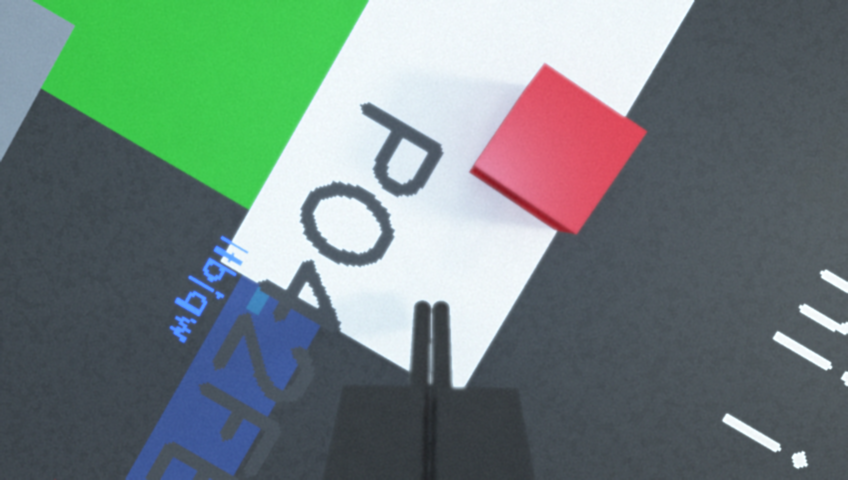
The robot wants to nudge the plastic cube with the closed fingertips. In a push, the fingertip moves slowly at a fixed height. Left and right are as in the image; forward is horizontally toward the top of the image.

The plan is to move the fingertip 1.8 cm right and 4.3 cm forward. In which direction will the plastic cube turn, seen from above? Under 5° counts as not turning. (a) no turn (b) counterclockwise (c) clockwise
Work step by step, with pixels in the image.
The push goes from (431, 316) to (511, 126).
In the image, it goes mostly up.
The center of mass is at (549, 153).
The push's line passes left of the center of mass.
Pushing up, left of the center of mass, turns it clockwise.
Answer: c
